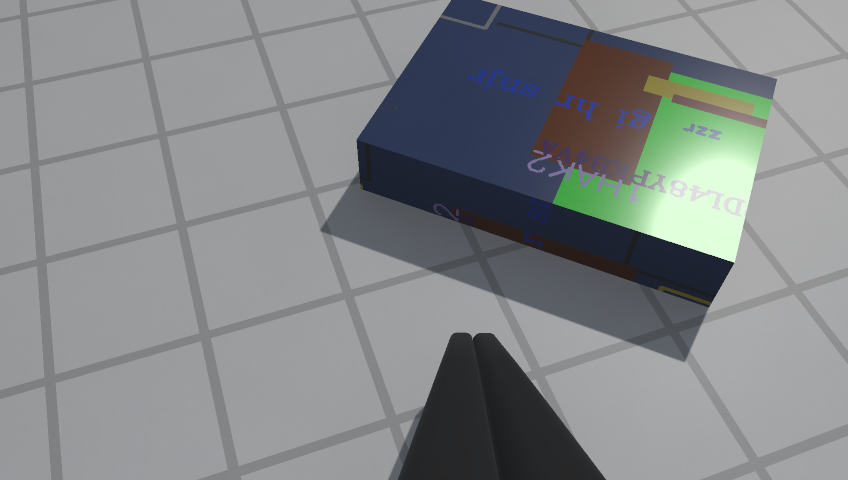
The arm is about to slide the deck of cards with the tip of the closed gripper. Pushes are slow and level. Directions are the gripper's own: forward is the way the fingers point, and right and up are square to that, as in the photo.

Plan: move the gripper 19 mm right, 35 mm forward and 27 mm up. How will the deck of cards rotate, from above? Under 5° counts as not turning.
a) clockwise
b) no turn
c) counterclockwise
b

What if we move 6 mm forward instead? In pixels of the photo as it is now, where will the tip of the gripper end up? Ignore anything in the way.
(470, 337)

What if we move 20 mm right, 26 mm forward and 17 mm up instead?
(555, 231)

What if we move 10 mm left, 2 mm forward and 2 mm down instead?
(421, 352)

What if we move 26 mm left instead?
(337, 347)
